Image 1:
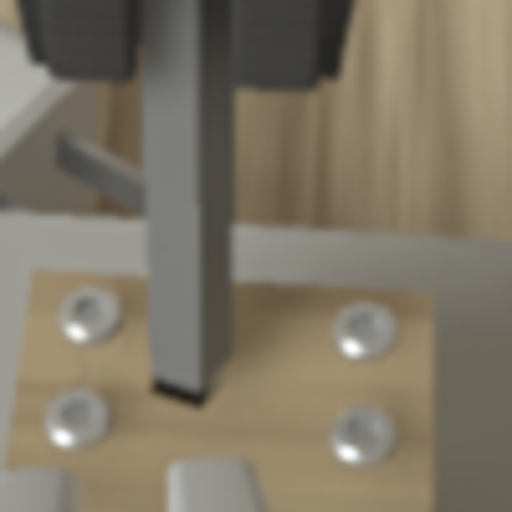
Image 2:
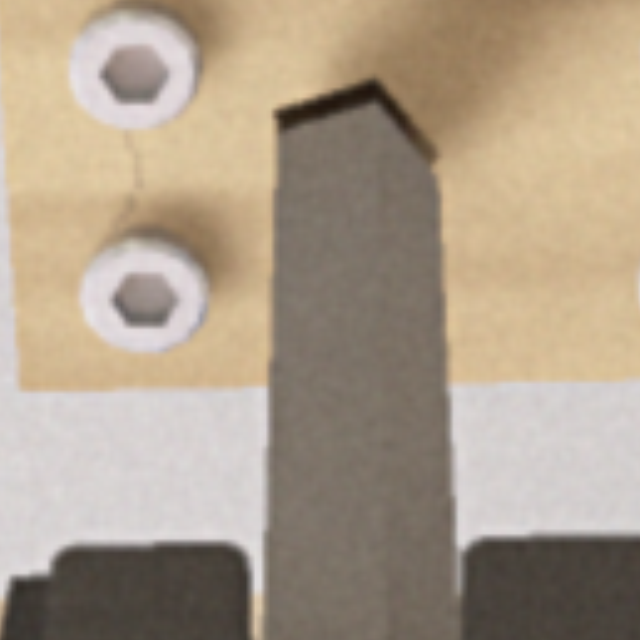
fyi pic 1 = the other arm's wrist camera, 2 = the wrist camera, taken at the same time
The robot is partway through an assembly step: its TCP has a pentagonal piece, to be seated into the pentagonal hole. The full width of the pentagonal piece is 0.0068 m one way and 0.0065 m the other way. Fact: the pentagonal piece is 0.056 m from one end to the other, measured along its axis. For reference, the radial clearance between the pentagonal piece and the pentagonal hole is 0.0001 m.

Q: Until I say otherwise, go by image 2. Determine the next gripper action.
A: It's lined up and straight, so guide it straight in.
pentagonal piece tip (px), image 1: (188, 359)
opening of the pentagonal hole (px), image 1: (188, 373)
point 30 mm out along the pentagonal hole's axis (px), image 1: (188, 132)
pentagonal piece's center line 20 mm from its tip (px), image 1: (186, 203)
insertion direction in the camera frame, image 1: [0.00, 0.70, 0.72]
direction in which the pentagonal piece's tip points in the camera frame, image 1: [0.01, 0.69, 0.72]
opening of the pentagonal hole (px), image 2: (349, 156)
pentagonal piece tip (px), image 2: (349, 175)
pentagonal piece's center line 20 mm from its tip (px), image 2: (351, 431)
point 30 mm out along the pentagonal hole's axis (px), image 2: (357, 553)
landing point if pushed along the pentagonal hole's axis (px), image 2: (349, 154)
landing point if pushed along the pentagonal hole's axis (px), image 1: (188, 372)
